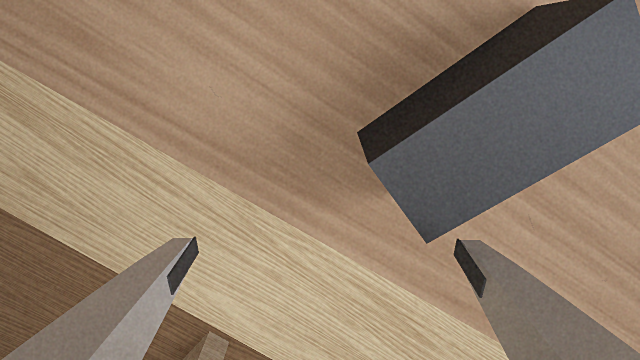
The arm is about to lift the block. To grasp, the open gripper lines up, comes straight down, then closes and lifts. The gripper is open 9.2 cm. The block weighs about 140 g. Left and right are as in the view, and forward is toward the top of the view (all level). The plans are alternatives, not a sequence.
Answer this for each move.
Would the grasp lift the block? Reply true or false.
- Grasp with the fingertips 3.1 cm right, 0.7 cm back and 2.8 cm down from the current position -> false
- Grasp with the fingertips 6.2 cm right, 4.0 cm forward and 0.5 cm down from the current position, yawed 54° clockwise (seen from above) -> false
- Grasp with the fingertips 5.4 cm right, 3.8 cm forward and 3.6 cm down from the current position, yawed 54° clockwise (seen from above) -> true
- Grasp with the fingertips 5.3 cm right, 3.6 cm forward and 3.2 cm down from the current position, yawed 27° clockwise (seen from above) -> true
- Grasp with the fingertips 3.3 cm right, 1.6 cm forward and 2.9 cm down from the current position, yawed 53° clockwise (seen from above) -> true
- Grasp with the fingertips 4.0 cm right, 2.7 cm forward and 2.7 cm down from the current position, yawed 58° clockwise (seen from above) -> true
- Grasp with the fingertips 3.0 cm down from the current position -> false
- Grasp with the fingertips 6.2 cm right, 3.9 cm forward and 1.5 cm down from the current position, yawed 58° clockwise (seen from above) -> true
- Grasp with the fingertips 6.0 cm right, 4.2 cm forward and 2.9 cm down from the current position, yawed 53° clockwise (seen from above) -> true
